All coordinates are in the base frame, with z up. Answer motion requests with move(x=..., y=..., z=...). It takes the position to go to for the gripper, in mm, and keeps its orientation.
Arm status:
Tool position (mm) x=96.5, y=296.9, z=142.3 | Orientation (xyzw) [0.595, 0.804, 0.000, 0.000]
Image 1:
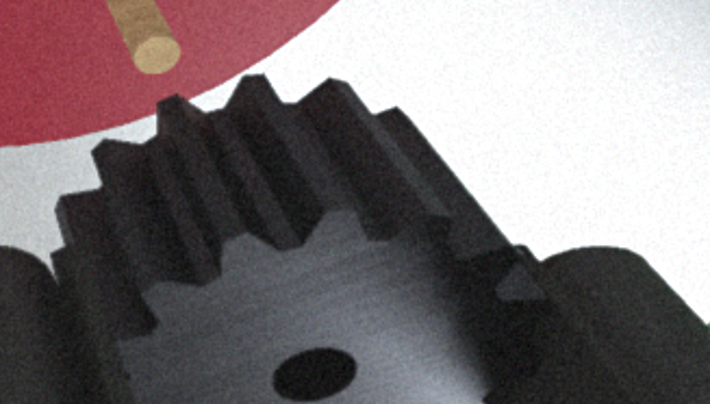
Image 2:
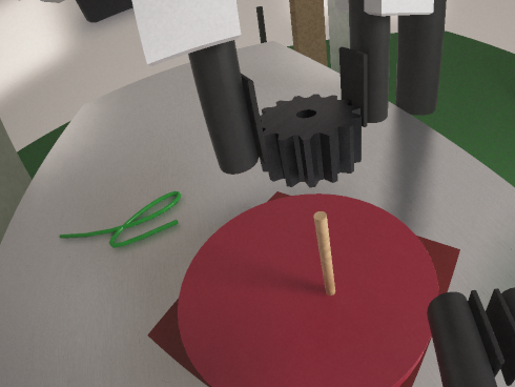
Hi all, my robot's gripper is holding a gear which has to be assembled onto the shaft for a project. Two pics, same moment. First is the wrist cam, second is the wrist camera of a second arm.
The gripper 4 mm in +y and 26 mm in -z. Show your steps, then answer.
Now at x=96.5, y=296.9, z=142.3
Move by x=0.0, y=4.0, z=-26.0
x: 96.5 + 0.0 = 96.5
y: 296.9 + 4.0 = 300.9
z: 142.3 - 26.0 = 116.3
So: move(x=96.5, y=300.9, z=116.3)
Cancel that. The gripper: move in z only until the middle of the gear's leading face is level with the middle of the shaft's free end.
move(x=96.5, y=296.9, z=112.2)
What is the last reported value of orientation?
[0.595, 0.804, 0.000, 0.000]
